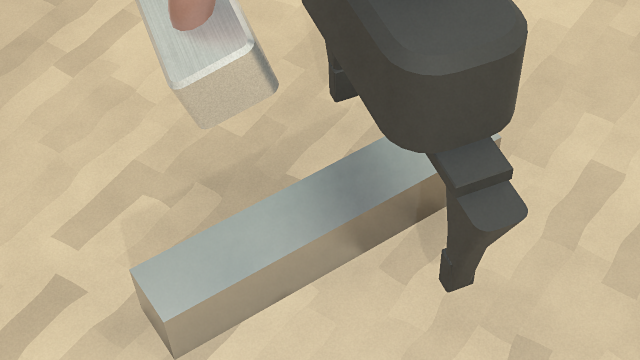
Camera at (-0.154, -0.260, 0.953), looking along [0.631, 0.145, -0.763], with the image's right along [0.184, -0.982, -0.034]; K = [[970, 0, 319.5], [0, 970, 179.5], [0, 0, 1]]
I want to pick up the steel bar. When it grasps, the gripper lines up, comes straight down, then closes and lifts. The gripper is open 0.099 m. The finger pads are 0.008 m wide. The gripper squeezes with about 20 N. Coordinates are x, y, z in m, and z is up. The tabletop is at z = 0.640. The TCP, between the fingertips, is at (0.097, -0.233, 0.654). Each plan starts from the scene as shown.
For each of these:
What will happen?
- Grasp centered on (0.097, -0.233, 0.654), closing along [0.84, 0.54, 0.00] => It swings in the fingers, since they grip too far from its center of mass.
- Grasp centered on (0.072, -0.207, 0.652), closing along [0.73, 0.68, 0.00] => It's held firmly, and lifts cleanly.
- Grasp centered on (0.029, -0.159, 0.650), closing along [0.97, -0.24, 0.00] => It slips out as the fingers close.
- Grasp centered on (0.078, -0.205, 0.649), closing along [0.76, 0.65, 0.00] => It's held firmly, and lifts cleanly.
